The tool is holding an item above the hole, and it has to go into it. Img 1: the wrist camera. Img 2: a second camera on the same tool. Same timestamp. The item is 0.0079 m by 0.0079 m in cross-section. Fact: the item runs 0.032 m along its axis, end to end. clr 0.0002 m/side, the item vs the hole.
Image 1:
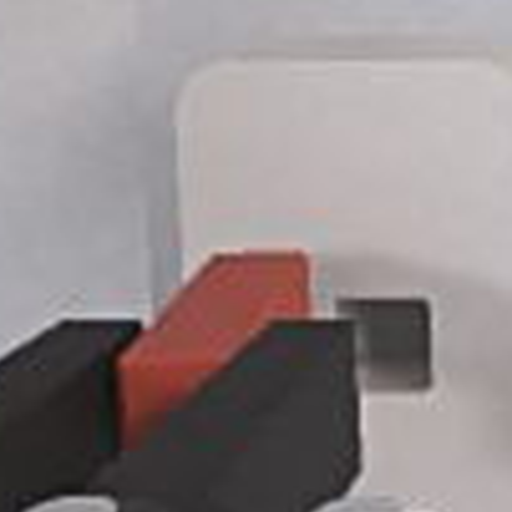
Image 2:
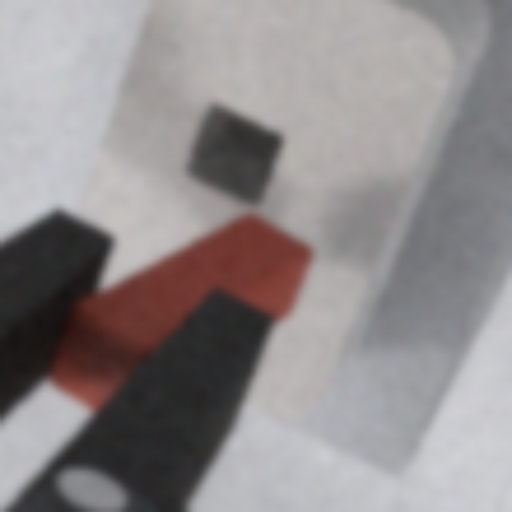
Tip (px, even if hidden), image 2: [271, 262]
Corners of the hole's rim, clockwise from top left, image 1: [331, 299], [428, 299], [432, 393], [335, 393]
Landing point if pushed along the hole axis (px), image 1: [285, 280]
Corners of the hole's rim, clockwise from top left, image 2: [211, 100], [286, 137], [258, 210], [184, 174]
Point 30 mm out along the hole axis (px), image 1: [256, 455]
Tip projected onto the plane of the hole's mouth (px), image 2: [288, 241]
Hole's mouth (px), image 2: [234, 156]
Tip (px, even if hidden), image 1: [261, 296]
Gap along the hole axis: 5.7 mm
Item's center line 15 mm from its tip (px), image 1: [227, 344]
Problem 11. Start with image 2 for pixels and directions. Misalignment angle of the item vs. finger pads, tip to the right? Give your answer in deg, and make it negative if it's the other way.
10
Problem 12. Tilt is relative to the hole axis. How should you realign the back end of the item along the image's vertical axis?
Tilt it down
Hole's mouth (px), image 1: [382, 346]
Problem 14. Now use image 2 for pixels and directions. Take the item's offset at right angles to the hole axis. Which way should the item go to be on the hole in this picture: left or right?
left
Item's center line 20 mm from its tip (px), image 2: [167, 324]
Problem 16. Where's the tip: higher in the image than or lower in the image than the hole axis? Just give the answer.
Lower
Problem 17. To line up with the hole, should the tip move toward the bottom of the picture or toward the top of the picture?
Up
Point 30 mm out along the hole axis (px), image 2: [120, 266]
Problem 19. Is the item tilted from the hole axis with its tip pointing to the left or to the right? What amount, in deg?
Right, 9 degrees
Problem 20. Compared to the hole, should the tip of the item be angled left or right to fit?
Left.
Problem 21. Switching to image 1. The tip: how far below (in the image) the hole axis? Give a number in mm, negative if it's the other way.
-5.7
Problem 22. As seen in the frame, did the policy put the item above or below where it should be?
Above
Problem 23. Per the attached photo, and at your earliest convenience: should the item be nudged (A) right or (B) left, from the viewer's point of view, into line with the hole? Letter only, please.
A
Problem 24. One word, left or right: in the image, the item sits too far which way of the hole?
left
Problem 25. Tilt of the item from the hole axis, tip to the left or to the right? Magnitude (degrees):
Left, 10 degrees
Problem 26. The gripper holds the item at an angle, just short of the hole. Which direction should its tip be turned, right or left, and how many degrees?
Right, 10 degrees
